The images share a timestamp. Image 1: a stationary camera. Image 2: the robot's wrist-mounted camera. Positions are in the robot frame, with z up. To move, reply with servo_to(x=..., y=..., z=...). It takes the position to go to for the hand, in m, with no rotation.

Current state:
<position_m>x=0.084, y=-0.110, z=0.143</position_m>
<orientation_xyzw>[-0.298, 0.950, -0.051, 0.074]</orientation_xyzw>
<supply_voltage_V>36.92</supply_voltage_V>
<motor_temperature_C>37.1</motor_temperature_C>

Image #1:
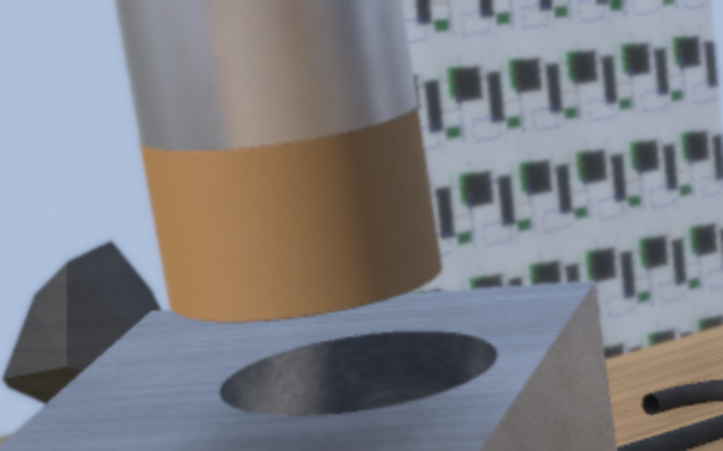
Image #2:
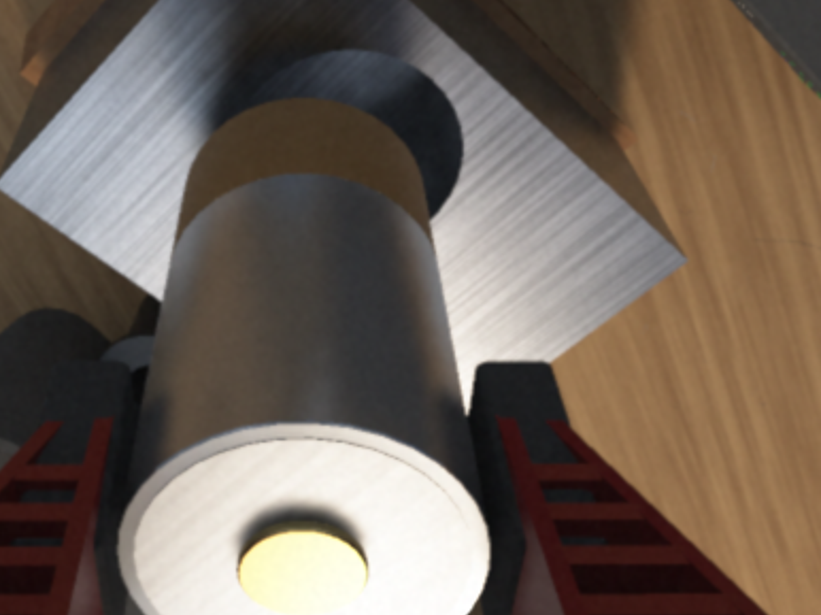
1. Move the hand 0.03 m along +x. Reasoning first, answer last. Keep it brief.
Now at x=0.084, y=-0.110, z=0.143
Move by x=0.030, y=0.000, z=0.000
x: 0.084 + 0.030 = 0.114
y: -0.110 + 0.000 = -0.110
z: 0.143 + 0.000 = 0.143
=> servo_to(x=0.114, y=-0.110, z=0.143)
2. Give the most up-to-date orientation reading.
[-0.298, 0.950, -0.051, 0.074]
